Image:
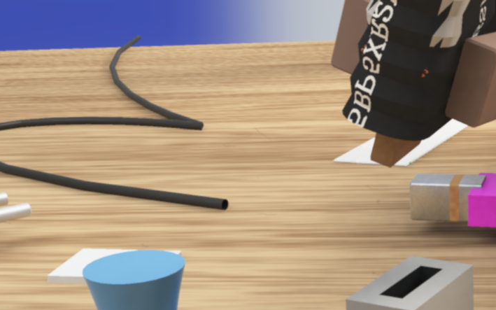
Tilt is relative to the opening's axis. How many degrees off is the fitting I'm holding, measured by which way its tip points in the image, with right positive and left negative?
-15°
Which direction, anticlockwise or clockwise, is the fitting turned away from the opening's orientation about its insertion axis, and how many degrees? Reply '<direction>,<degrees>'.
anticlockwise,8
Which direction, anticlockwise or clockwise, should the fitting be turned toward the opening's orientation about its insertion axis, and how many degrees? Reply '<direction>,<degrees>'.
clockwise,8
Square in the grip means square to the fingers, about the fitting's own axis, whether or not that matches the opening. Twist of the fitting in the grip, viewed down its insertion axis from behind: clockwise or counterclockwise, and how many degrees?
Counterclockwise 12°
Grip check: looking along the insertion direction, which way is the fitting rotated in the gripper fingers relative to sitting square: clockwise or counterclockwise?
Counterclockwise
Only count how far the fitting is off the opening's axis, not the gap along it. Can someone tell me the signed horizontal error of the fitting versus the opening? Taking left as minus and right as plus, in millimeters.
-2.7 mm
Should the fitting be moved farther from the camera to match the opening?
No
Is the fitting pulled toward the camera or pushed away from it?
pushed
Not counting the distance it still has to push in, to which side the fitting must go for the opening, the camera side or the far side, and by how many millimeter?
To the camera side, 1.2 mm.
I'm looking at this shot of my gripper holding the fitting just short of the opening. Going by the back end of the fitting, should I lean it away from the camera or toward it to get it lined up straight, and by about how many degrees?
Away from the camera, 9°
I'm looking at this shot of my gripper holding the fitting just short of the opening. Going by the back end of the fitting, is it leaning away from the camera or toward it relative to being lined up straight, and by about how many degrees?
Toward the camera, 9°
